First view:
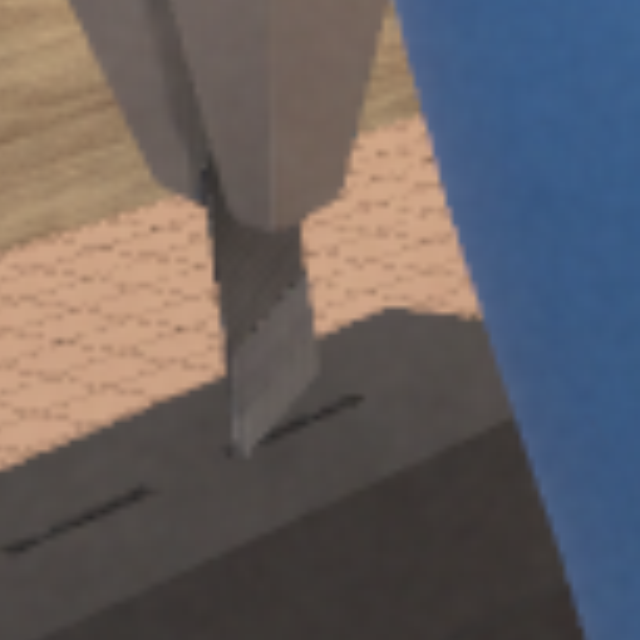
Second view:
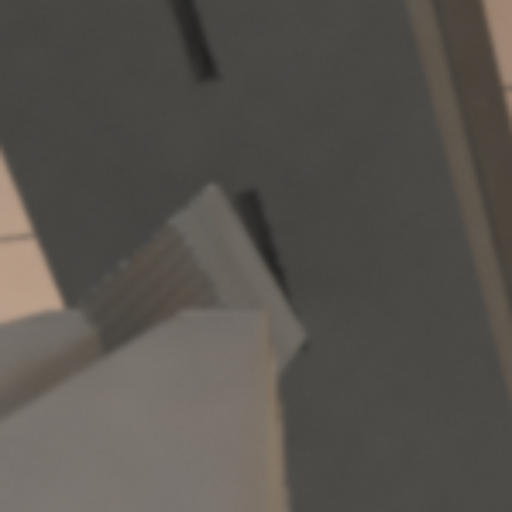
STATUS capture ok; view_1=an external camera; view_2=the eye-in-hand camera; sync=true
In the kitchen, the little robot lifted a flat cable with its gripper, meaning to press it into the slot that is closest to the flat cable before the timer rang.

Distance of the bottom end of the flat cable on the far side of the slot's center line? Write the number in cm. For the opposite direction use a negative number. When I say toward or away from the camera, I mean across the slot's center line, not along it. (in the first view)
-0.18

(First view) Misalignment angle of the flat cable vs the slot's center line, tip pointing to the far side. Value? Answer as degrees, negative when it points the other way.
+13

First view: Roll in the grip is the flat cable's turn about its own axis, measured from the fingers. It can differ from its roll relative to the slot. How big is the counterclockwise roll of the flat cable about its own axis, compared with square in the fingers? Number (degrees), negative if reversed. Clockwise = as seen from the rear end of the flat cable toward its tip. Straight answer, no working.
+24

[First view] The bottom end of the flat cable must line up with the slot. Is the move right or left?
Right

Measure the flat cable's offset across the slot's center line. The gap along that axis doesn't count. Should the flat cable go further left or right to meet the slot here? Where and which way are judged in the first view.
right

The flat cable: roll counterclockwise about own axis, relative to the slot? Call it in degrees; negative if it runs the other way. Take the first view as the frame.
+16

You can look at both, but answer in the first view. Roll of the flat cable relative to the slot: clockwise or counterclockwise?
Counterclockwise
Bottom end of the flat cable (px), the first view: (279, 413)
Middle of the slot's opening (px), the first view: (295, 424)
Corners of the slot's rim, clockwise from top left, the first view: (224, 451), (349, 396), (364, 398), (239, 453)
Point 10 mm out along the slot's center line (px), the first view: (284, 314)
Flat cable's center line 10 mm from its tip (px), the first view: (266, 312)
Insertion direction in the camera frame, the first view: [0.08, 0.99, 0.07]
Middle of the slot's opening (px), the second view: (272, 275)
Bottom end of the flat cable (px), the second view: (258, 262)
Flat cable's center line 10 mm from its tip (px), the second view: (220, 305)
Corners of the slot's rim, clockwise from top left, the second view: (234, 194), (255, 190), (308, 351), (288, 355)
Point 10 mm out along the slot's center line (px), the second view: (257, 333)
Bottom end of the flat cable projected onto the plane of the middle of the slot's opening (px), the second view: (261, 253)
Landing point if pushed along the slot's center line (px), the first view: (280, 432)

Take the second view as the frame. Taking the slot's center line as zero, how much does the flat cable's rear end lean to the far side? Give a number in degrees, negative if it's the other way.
-5

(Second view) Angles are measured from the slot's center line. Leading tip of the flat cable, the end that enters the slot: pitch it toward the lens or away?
Toward the lens
